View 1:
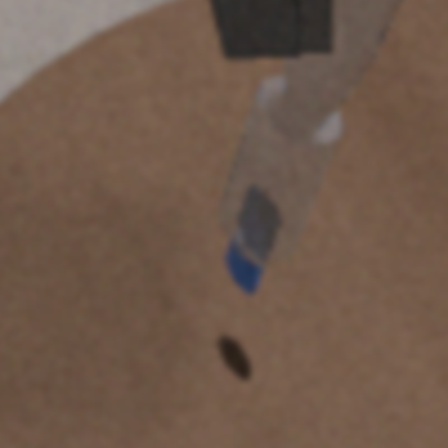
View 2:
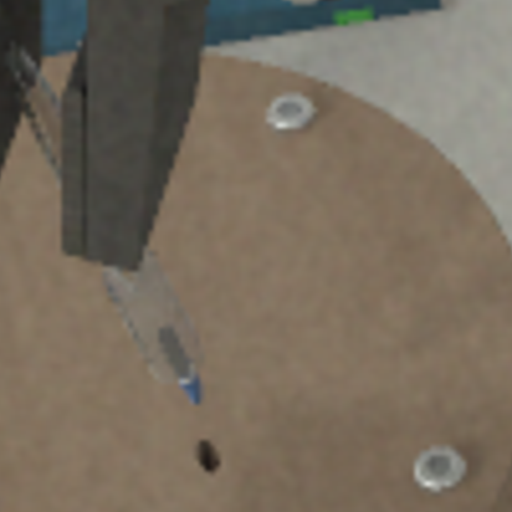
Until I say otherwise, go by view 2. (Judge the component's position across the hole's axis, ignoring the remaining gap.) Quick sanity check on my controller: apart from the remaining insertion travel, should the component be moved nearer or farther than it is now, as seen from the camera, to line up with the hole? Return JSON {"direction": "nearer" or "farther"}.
{"direction": "farther"}

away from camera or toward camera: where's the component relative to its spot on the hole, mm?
toward camera, 1.2 mm

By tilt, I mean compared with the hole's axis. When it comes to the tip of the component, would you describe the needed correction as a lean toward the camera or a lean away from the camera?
Toward

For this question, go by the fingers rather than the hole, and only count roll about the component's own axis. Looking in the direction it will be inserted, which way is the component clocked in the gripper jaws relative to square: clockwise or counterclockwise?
Counterclockwise

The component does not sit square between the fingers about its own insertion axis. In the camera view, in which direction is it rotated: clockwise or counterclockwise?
Counterclockwise

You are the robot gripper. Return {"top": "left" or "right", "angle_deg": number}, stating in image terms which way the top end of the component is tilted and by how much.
{"top": "left", "angle_deg": 10}

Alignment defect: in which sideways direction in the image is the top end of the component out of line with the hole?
Left

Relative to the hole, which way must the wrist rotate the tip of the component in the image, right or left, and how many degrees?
Left, 10 degrees
